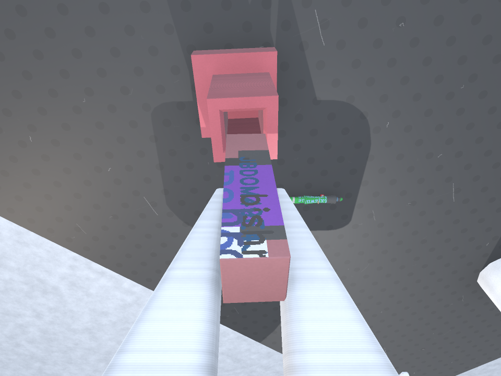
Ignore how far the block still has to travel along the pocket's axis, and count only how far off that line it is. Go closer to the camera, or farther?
Closer.
